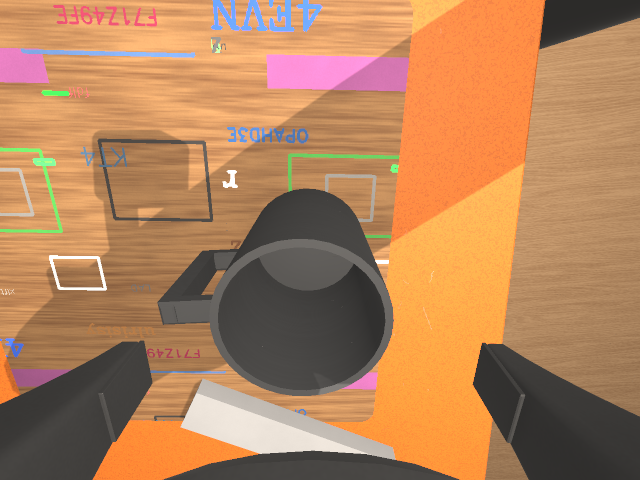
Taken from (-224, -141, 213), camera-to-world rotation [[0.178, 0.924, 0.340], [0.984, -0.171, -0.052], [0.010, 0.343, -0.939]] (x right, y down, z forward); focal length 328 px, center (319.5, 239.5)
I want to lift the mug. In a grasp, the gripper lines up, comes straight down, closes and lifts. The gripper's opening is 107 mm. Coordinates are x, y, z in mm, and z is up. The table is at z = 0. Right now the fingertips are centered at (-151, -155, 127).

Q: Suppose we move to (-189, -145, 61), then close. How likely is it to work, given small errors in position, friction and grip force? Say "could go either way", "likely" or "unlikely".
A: unlikely
